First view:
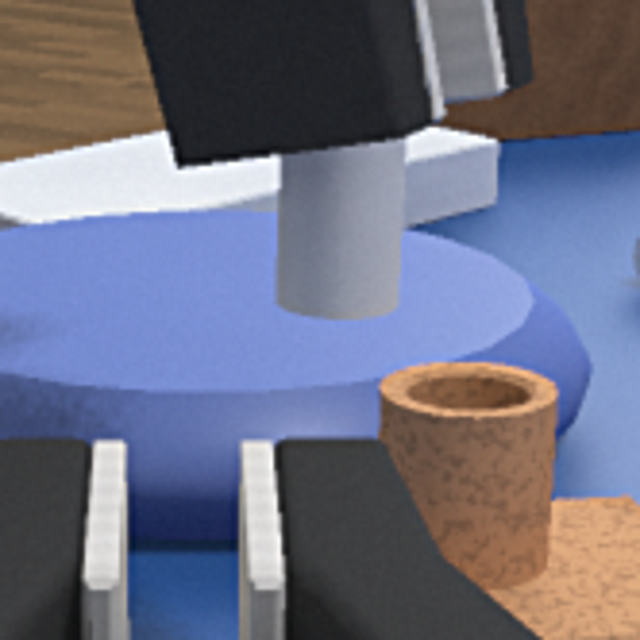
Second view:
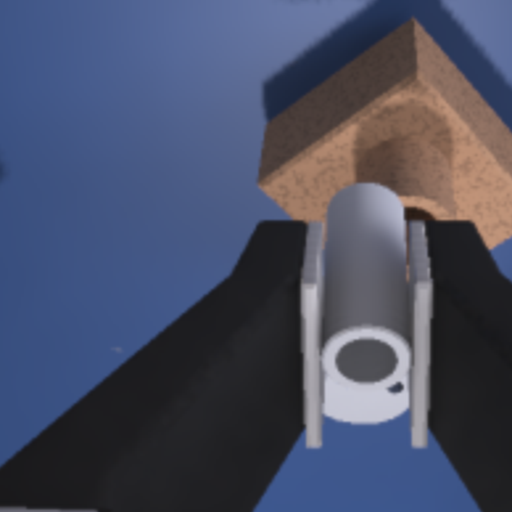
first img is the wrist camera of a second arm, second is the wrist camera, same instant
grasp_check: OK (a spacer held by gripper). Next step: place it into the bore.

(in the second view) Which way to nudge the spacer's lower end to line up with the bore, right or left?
right

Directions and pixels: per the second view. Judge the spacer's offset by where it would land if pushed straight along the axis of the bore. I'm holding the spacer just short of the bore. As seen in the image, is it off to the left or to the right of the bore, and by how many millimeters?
To the left, 6.2 mm
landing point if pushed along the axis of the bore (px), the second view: (365, 182)
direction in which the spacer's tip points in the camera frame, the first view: [-0.02, 0.92, 0.39]
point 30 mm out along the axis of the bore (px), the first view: (482, 69)
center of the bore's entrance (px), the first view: (468, 388)
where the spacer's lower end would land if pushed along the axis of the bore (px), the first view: (335, 389)
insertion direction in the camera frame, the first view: [0.00, 0.92, 0.38]

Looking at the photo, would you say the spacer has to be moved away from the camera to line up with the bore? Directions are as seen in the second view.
Yes

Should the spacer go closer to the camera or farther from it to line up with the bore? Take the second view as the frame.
Farther
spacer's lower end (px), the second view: (365, 214)
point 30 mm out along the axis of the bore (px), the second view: (413, 369)
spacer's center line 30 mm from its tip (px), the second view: (366, 357)
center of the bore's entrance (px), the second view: (406, 239)
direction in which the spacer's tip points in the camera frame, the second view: [-0.01, -0.64, 0.77]
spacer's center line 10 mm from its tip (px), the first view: (341, 196)
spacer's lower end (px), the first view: (336, 301)

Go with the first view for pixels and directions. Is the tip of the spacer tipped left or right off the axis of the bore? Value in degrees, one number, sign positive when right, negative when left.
-1
